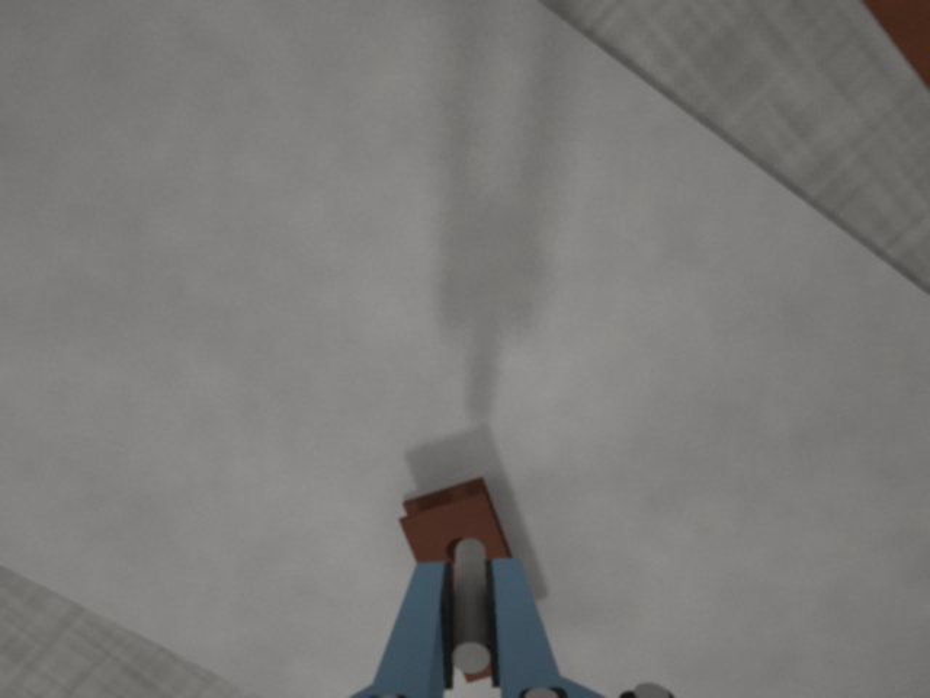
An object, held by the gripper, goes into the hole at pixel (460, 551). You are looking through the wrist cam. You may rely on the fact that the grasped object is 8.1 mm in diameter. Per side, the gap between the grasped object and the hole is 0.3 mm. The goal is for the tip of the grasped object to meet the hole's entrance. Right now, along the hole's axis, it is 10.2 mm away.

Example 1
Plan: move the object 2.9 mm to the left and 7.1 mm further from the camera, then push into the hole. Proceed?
Yes. It's already straight, so go ahead.

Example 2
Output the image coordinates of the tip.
x=470, y=551

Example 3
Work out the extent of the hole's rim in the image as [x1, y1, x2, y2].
[445, 538, 474, 564]

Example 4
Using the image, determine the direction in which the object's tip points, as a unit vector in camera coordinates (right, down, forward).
[0.01, -0.27, 0.96]

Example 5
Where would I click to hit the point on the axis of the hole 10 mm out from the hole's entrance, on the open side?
x=459, y=572

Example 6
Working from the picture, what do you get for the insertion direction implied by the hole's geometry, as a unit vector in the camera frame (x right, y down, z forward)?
[0.00, -0.24, 0.97]

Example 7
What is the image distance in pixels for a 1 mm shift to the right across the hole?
3.3

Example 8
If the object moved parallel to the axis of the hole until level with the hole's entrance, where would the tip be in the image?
x=469, y=530
